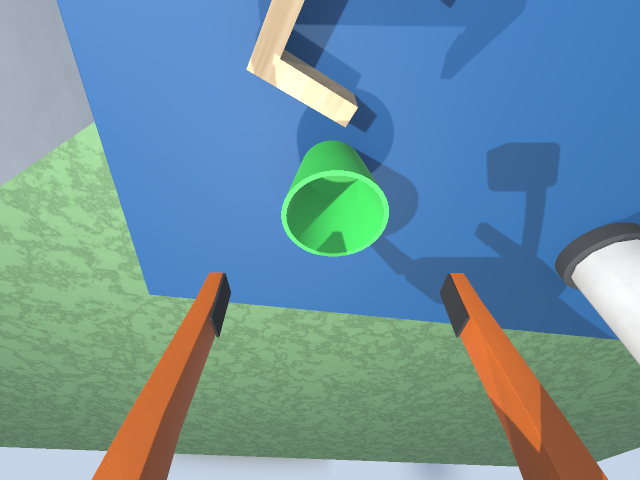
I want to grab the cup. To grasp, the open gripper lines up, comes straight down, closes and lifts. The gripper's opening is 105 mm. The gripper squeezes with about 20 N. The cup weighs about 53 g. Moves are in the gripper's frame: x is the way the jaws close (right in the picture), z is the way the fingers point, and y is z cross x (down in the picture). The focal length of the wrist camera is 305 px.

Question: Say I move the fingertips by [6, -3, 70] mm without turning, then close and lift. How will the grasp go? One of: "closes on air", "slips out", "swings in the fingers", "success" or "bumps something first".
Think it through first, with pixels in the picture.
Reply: Open fingertips: [259, 197] and [419, 198]
Their height above the table: 79 mm
Way in: clear.
Between the pads: nothing. They close 7 mm short of it.
Answer: closes on air

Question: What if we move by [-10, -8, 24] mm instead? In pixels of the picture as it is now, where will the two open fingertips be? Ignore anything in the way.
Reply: [216, 238] and [414, 239]

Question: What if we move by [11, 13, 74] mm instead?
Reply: [271, 213] and [421, 213]

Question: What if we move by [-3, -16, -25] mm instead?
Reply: [200, 304] and [467, 304]

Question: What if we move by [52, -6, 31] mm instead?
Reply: [333, 233] and [522, 233]

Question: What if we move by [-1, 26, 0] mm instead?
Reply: [236, 313] and [428, 313]

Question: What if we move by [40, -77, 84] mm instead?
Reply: [312, 64] and [510, 67]

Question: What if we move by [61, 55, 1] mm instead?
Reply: [346, 340] and [516, 340]

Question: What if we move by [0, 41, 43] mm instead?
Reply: [253, 272] and [407, 273]
